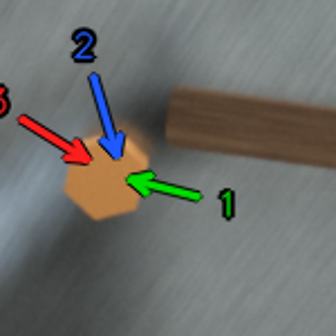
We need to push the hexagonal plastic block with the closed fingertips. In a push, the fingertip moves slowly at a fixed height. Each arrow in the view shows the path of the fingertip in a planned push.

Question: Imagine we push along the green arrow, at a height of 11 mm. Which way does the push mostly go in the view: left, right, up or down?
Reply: left

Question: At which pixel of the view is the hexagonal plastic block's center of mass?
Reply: (107, 174)

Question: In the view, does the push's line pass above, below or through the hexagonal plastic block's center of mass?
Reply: Through it

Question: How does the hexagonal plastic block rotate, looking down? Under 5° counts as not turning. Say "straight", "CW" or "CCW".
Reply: straight
